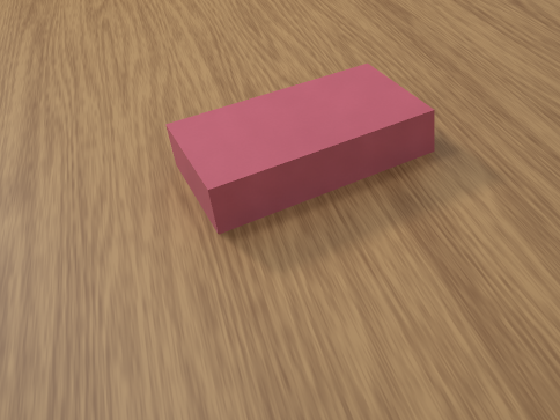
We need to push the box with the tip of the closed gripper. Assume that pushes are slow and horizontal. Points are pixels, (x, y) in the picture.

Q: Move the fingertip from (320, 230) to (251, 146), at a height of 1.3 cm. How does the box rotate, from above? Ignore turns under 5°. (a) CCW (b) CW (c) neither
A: b

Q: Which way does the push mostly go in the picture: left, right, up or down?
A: up
